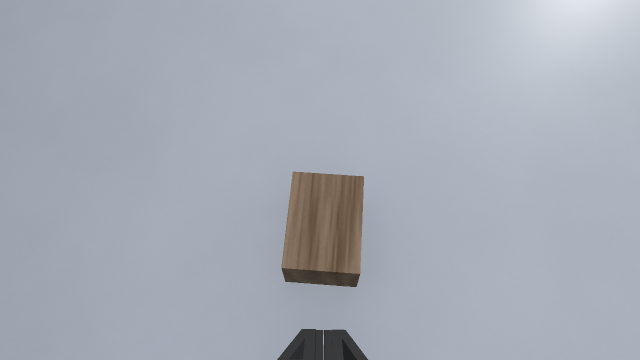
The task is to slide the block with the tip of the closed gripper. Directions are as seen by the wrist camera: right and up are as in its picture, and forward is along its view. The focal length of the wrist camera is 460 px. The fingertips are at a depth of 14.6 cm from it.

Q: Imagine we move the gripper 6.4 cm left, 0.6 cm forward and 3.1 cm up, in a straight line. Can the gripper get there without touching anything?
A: Yes.
